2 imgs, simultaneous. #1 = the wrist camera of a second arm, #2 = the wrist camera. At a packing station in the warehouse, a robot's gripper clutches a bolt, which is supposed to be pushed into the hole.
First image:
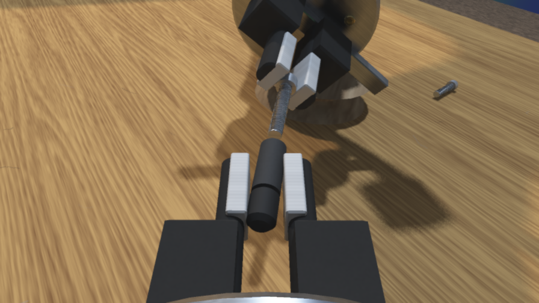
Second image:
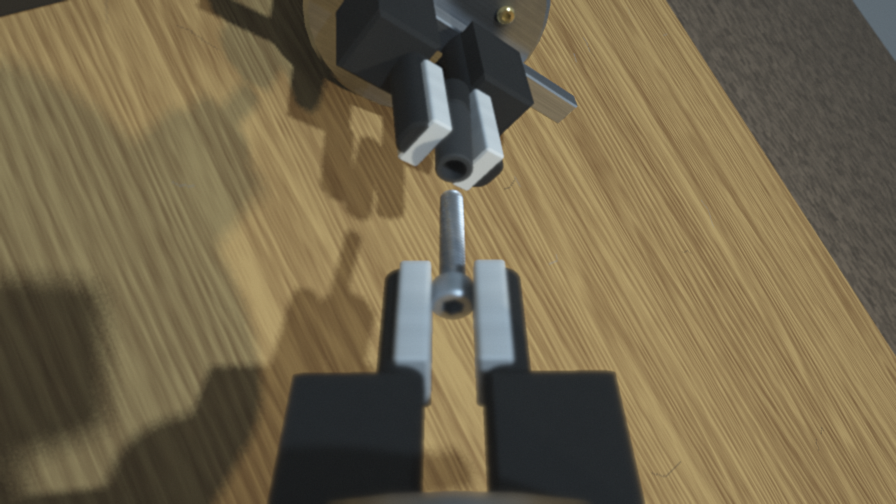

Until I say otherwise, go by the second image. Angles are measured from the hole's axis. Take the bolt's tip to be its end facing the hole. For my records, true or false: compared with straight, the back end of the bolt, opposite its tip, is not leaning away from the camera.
True
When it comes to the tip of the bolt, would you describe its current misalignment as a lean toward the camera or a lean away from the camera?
Away
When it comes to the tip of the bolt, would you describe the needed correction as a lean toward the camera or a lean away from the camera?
Toward
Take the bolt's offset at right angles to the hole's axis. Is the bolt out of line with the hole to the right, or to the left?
left
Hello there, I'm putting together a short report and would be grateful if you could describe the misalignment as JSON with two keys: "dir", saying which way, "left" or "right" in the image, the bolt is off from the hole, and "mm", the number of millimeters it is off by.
{"dir": "left", "mm": 0.7}
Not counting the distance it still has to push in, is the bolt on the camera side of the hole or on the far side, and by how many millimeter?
On the far side, 1.7 mm.
